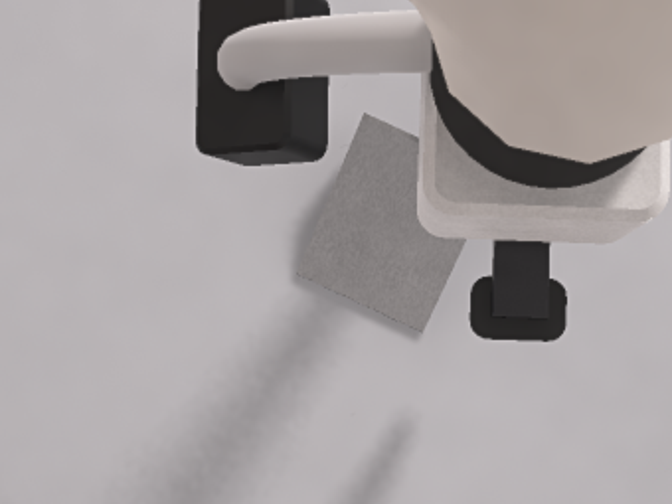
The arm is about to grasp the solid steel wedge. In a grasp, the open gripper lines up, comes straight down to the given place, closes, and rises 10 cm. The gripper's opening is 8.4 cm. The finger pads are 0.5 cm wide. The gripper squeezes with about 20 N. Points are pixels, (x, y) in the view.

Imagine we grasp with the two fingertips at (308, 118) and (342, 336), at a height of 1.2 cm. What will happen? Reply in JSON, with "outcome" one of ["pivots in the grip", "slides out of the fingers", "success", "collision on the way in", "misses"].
{"outcome": "slides out of the fingers"}
